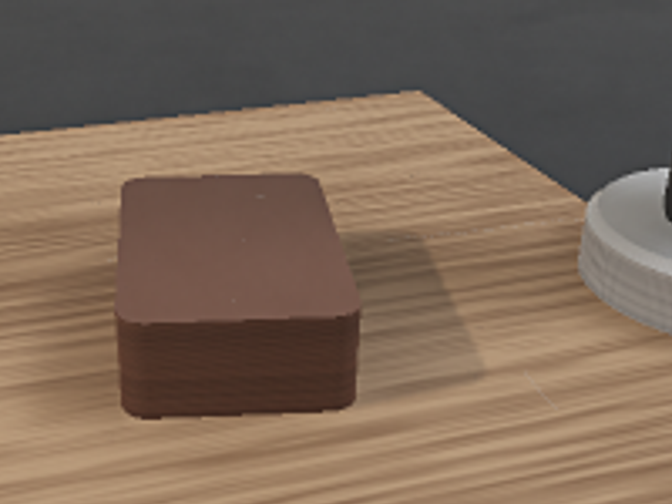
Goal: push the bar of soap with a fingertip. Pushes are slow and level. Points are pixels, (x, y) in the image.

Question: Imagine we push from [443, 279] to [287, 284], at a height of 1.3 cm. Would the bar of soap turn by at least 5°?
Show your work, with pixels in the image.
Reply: In the image, it goes mostly left.
The center of mass is at [229, 282].
The push's line passes through the center of mass.
Pushing left, through the center of mass, slides it with almost no turn.
Answer: No.
